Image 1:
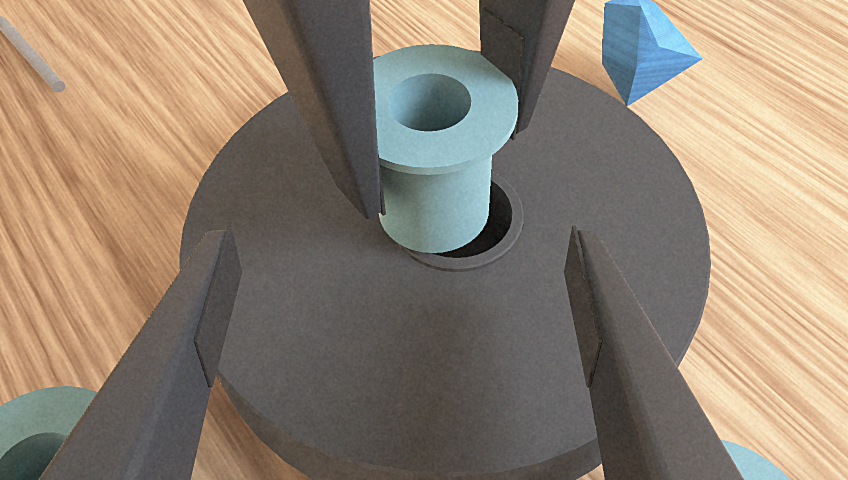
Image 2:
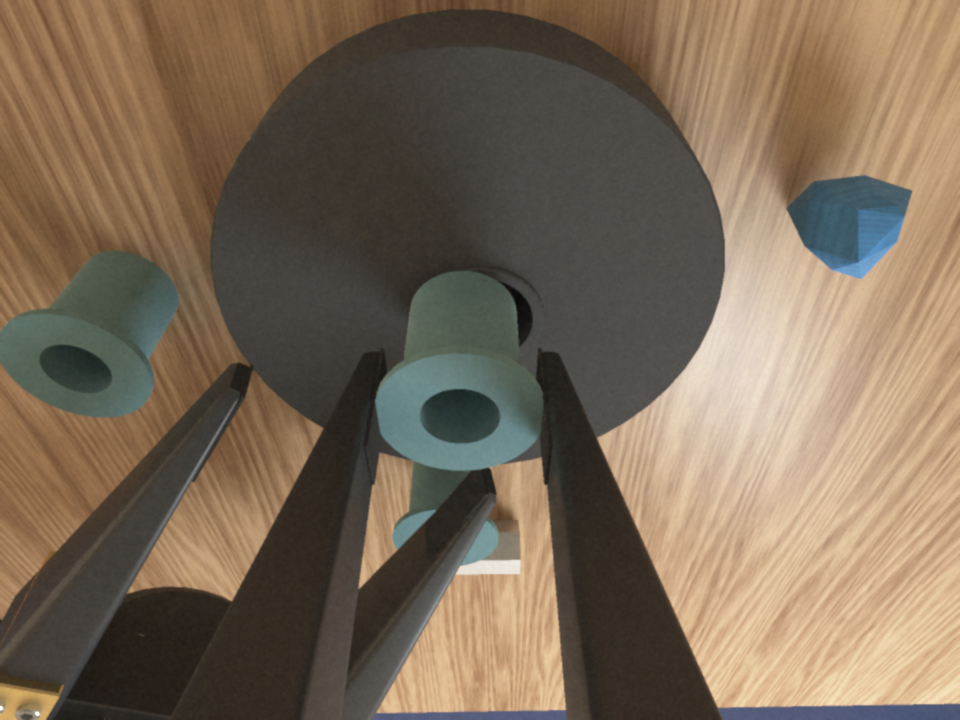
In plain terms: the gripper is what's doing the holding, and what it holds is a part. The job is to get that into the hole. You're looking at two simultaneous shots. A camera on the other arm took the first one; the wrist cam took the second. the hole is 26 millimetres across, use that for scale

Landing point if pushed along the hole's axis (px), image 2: [463, 311]
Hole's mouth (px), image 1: [456, 212]
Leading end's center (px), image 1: [433, 207]
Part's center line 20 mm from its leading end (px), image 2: [461, 372]
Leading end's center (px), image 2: [463, 315]
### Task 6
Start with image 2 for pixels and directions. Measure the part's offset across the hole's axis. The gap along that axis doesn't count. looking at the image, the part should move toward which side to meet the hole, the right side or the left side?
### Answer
the right side
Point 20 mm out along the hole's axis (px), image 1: [457, 153]
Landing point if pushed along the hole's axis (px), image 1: [433, 211]
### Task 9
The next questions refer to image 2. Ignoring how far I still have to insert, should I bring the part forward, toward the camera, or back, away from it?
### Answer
I should bring it back.
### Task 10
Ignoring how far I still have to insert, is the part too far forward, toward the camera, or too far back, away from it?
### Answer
It's too far forward.
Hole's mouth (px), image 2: [480, 322]
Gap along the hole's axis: 1.4 mm
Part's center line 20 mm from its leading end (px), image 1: [431, 148]
